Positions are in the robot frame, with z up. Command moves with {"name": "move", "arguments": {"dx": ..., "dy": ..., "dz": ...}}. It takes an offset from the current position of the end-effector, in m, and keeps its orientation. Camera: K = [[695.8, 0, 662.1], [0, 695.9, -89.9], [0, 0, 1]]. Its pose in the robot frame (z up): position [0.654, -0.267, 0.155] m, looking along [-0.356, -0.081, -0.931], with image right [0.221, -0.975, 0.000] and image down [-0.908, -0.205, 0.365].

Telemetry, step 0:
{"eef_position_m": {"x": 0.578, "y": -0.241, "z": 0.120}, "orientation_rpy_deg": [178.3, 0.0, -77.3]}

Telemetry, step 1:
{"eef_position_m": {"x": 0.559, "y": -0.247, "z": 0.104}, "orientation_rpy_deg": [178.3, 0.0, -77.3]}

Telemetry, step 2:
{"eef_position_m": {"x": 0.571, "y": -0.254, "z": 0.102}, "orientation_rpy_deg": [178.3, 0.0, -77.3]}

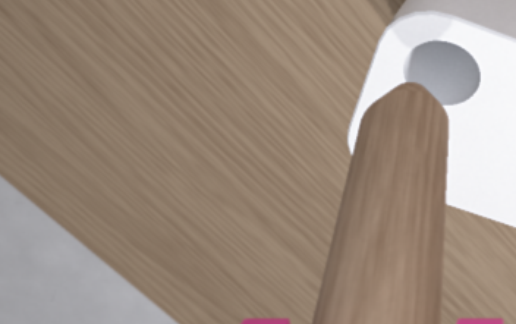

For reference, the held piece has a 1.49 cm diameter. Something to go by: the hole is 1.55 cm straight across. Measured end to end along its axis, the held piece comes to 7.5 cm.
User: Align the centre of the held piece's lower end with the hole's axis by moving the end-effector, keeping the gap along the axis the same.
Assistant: {"name": "move", "arguments": {"dx": -0.001, "dy": -0.003, "dz": 0.000}}
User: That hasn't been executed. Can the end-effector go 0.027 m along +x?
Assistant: {"name": "move", "arguments": {"dx": 0.027, "dy": 0.000, "dz": 0.000}}
